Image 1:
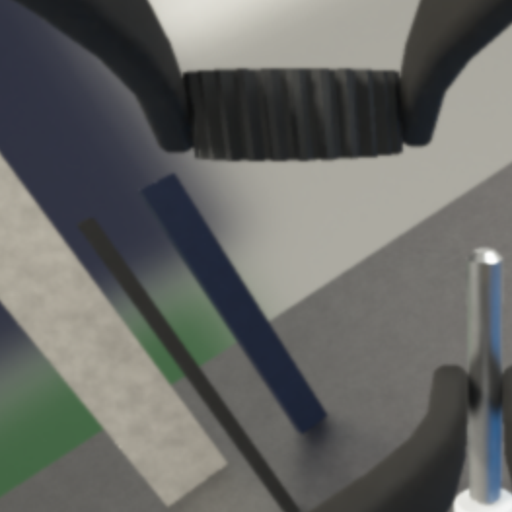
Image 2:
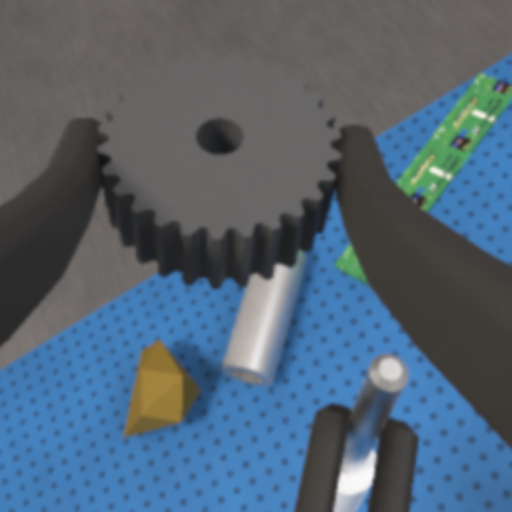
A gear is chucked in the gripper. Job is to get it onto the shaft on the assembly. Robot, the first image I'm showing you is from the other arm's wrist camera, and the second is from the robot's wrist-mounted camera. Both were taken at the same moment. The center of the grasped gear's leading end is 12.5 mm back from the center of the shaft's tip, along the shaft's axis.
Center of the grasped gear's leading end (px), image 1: (302, 154)
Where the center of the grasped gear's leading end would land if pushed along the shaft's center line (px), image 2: (217, 234)
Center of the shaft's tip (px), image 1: (484, 250)
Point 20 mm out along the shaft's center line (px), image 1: (483, 112)
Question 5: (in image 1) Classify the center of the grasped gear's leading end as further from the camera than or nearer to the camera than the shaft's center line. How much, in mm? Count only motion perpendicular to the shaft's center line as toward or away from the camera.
Further, 18.6 mm
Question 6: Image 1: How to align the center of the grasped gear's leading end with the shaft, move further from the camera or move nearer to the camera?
Nearer
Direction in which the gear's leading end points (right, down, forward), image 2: [-0.02, 0.62, 0.78]
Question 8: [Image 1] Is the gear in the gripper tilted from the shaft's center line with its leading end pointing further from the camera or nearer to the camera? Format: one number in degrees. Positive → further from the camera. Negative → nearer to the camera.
-3
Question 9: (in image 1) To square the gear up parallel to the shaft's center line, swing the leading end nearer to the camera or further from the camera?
Further
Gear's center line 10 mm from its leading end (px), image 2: (219, 147)
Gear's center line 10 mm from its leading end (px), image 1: (295, 88)
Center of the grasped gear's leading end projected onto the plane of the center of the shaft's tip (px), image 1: (309, 230)
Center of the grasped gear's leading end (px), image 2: (218, 190)
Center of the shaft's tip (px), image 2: (390, 369)
